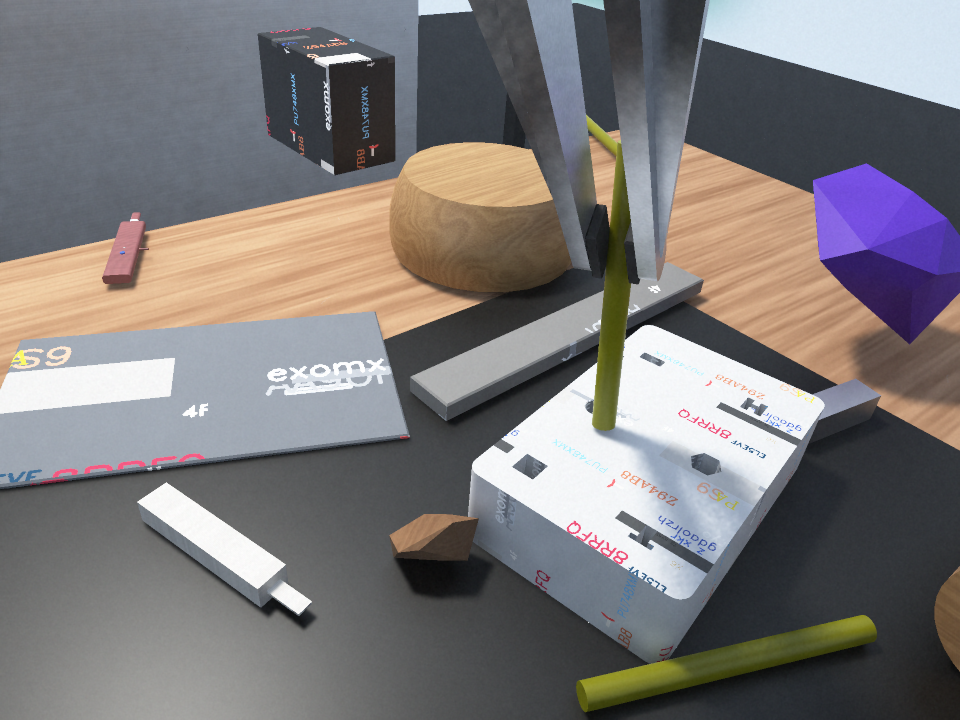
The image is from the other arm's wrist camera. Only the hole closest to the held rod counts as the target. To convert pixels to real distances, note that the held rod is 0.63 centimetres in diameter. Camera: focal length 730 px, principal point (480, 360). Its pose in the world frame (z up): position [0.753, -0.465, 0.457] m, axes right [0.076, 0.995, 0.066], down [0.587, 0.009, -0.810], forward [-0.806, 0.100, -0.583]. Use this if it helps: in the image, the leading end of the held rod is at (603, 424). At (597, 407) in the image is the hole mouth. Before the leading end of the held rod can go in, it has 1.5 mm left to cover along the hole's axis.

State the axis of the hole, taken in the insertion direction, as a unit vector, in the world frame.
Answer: [0.00, 0.00, -1.00]
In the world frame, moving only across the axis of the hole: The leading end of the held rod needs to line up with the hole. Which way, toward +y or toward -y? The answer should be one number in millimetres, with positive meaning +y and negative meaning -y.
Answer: 0.4
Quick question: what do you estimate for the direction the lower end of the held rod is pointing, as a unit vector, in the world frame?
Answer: [0.13, 0.05, -0.99]
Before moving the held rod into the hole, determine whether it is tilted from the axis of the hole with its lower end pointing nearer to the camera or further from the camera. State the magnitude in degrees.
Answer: nearer, 6 degrees
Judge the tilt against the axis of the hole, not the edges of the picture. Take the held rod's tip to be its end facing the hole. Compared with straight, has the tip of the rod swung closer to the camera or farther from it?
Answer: closer
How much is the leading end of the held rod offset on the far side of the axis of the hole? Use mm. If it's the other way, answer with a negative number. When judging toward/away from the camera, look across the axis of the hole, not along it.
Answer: -8.4
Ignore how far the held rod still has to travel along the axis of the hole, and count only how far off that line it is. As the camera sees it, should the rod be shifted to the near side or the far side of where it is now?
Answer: the far side
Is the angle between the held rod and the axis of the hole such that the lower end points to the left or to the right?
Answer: right
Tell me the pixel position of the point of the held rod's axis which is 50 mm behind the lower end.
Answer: (621, 244)
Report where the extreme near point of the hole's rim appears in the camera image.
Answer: (595, 414)
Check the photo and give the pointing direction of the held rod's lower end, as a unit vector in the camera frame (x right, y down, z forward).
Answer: [0.00, 0.88, 0.48]
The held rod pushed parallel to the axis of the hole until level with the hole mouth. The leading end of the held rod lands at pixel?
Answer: (602, 428)
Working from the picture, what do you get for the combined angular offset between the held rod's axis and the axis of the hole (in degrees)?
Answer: 8 degrees
